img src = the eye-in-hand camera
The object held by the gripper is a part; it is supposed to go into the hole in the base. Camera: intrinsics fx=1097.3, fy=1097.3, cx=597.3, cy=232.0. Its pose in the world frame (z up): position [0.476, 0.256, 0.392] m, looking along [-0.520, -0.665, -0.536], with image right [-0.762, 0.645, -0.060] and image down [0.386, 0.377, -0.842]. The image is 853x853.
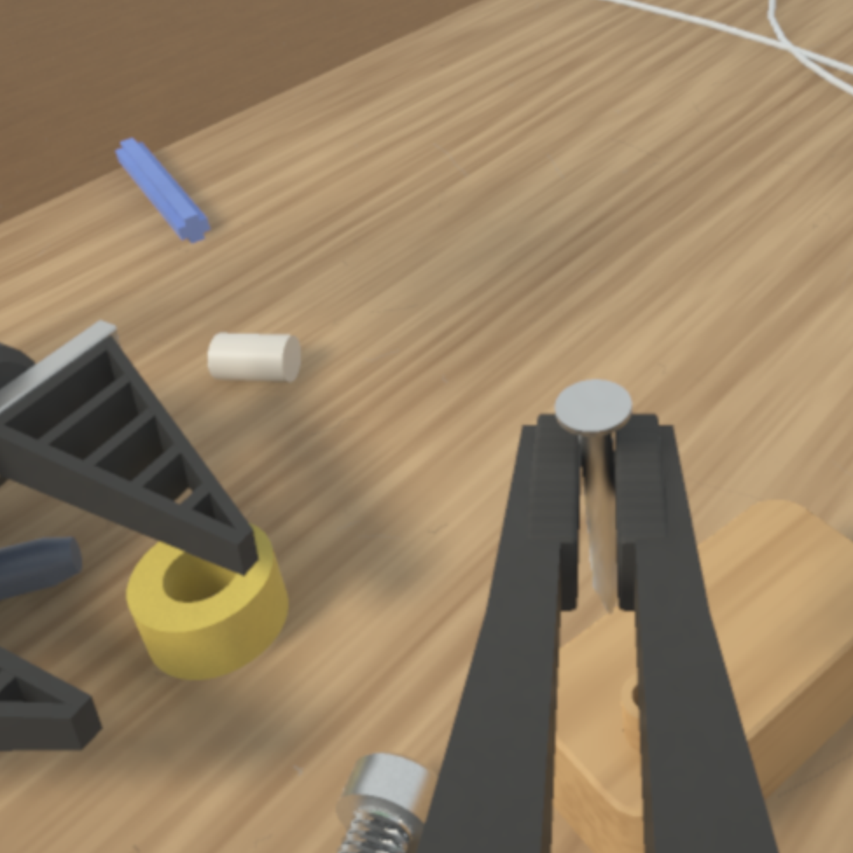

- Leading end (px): (610, 612)
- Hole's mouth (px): (649, 694)
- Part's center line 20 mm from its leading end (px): (603, 524)
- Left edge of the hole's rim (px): (631, 696)
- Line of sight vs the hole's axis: 34.6°
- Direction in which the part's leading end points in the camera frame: [0.06, 0.84, 0.54]
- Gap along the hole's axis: 24.5 mm
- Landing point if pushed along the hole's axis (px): (618, 707)
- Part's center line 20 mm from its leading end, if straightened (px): (603, 524)
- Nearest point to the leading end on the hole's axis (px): (644, 600)

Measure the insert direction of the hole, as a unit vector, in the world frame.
[0.00, 0.00, -1.00]

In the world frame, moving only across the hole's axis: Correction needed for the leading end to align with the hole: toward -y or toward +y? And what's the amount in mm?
1.8 mm +y

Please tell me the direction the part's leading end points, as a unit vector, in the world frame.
[0.00, 0.00, -1.00]

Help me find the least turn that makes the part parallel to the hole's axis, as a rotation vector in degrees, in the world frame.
[0, 0, 0]

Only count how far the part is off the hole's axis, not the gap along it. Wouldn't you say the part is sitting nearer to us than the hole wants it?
Yes

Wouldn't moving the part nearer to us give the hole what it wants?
No
